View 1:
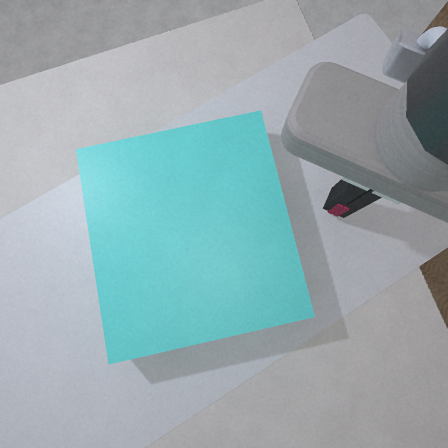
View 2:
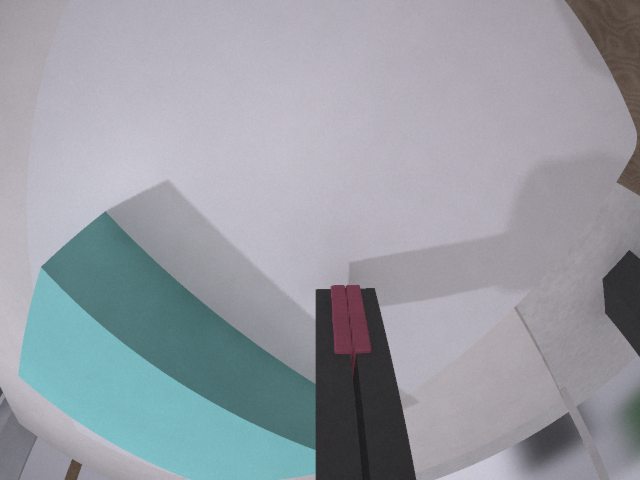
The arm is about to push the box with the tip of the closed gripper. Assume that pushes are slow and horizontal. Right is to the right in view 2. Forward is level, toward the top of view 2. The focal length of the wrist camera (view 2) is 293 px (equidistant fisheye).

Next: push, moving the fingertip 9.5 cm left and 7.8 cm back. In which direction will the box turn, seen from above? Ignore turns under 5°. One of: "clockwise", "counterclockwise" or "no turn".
no turn

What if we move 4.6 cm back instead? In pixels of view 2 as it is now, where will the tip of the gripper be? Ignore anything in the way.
(339, 372)

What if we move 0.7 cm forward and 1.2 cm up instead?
(347, 319)
